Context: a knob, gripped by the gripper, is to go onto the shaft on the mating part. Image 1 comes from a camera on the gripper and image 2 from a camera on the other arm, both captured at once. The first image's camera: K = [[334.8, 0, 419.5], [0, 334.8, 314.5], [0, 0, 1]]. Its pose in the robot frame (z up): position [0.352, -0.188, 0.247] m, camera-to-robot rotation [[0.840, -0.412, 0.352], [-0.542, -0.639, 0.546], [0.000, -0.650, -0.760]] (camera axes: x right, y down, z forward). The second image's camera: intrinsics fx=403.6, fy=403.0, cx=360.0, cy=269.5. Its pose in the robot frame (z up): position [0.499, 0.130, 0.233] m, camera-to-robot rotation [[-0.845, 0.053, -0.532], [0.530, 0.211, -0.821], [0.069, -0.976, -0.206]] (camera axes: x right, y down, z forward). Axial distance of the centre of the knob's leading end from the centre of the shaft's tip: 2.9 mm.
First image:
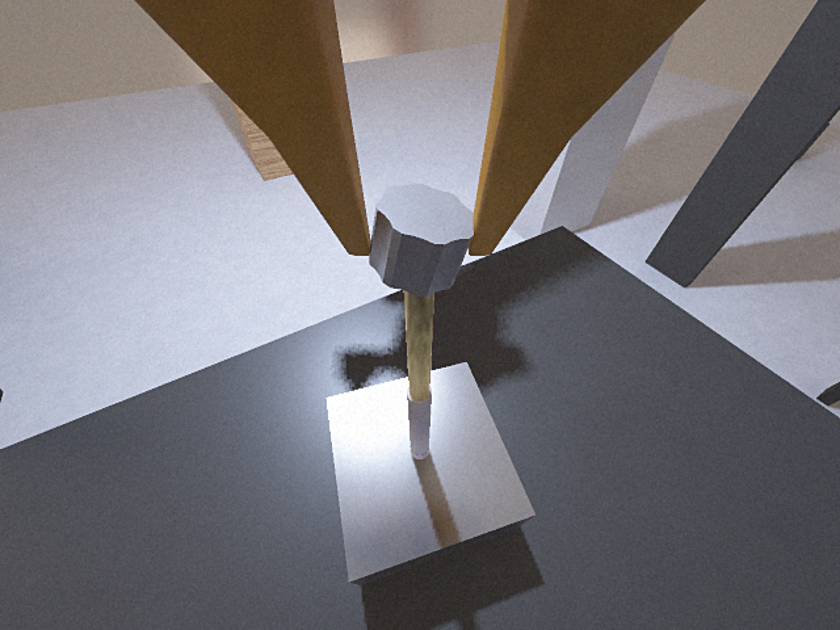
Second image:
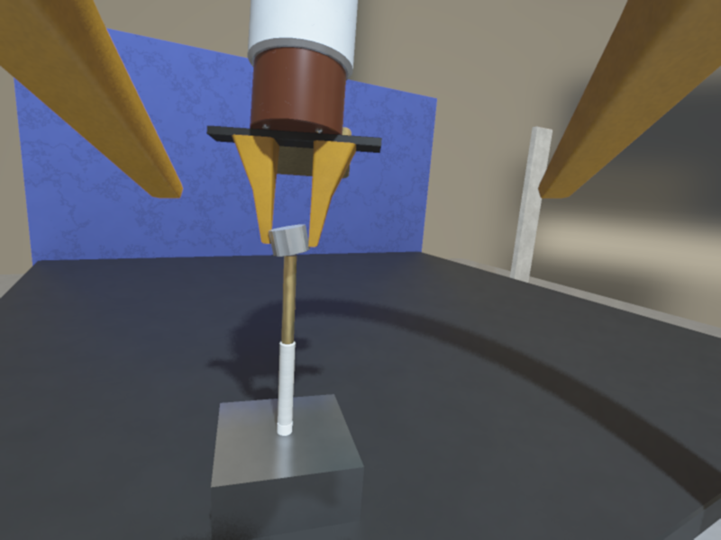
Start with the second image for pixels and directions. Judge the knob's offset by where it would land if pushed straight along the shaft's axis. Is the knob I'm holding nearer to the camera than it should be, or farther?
It's nearer than it should be.
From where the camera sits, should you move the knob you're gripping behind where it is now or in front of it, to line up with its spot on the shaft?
Behind
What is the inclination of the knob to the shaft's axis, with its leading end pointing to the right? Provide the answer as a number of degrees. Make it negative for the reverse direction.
13
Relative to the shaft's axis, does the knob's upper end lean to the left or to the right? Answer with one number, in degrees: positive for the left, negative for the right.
13
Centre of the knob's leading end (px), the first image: (413, 264)
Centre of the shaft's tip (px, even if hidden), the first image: (419, 281)
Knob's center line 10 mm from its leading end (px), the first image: (421, 235)
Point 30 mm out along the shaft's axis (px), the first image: (418, 179)
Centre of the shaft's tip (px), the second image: (290, 255)
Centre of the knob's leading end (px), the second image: (291, 252)
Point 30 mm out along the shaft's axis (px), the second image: (291, 212)
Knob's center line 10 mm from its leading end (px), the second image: (289, 238)
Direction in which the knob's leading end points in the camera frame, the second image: [0.15, 0.97, 0.21]
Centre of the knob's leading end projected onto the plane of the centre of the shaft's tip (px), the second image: (291, 256)
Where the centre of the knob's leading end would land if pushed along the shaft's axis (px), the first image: (413, 271)
